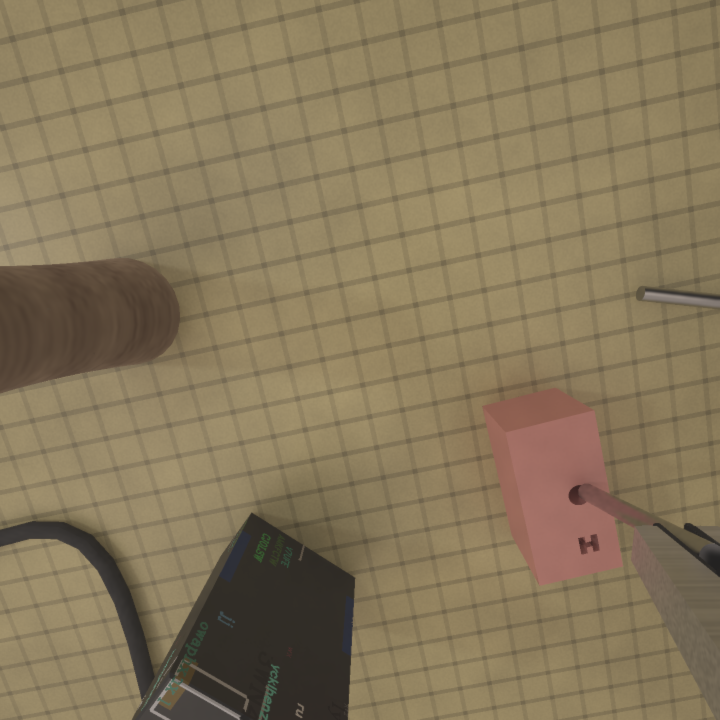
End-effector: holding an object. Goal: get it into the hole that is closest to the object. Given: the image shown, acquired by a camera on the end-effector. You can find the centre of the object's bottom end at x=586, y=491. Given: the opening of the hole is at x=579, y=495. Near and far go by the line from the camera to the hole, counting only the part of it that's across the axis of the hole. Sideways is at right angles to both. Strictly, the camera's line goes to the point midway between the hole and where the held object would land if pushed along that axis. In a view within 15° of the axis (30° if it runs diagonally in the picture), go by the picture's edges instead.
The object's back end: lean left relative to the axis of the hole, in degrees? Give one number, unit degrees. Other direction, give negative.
-10
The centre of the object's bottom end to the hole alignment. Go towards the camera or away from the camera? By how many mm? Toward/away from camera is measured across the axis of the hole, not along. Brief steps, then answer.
Tip at x=586, y=491, hole at x=579, y=495
Gap along the axis ≈ 1.8 mm
Pushed straight in, it lands at x=583, y=488
Its miss has a component of 2.0 px towards the camera
Scale that way ≈ 3.34 px/mm
Offset = 2.0 / 3.34 = 0.6 mm
Final answer: Away, 0.6 mm
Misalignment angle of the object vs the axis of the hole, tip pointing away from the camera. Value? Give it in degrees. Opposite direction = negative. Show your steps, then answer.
Tip at x=586, y=491
30 mm back along its center line: x=660, y=530
If it were straight, that would be at x=654, y=558
The difference has a component of 15.3 px towards the camera
At about 4.36 px/mm, that's 15.3 / 4.36 = 3.5 mm
Its back end leans asin(3.5 / 30) = 7° that way, so its tip points away from the camera
Final answer: 7
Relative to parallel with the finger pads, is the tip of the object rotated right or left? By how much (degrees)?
Left, 2 degrees
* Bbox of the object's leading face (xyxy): [578, 483, 594, 500]
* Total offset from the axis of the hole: 2.1 mm
